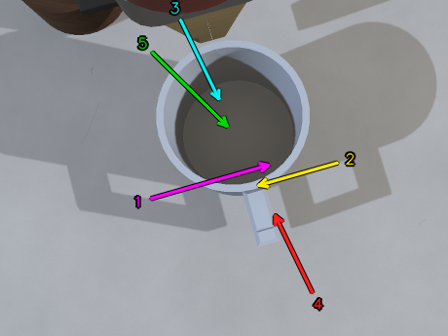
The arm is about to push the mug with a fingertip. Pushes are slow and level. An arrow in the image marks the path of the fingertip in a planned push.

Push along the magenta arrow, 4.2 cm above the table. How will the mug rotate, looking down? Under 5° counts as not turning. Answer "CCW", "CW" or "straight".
CCW

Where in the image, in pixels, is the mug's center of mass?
[239, 138]

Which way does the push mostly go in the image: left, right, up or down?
right

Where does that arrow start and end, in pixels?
From [151, 198] to [268, 165]
